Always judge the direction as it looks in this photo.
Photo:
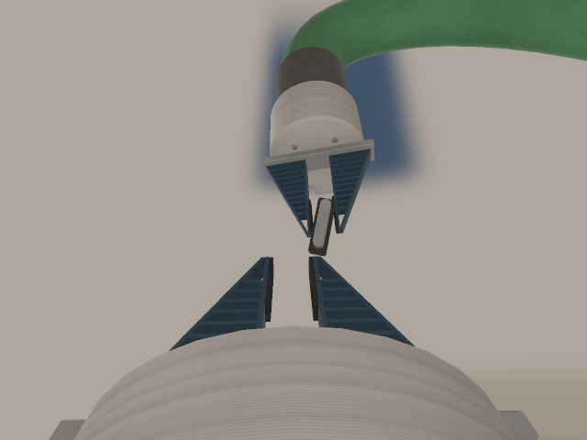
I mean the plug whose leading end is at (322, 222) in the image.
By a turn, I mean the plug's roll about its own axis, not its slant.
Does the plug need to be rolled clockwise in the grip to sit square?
no
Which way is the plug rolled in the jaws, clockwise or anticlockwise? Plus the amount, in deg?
18° clockwise
